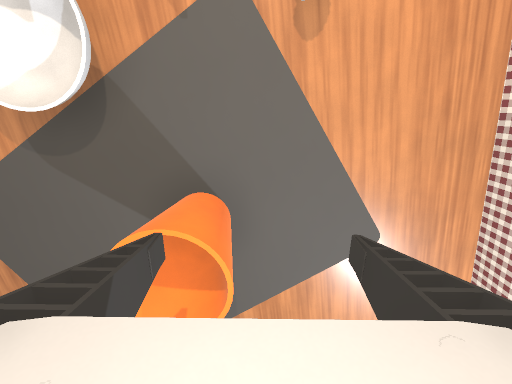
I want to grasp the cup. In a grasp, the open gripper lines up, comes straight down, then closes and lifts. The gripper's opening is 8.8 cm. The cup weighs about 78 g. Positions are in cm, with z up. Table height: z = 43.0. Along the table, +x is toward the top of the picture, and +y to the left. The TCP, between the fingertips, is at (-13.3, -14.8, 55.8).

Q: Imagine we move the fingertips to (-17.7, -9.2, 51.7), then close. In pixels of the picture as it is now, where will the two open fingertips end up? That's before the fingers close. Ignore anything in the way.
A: (113, 270) and (240, 272)

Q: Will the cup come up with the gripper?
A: Yes

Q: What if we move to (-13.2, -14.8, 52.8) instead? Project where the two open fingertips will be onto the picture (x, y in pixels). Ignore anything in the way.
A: (182, 218) and (332, 219)

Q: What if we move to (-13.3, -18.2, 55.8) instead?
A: (236, 246) and (422, 248)
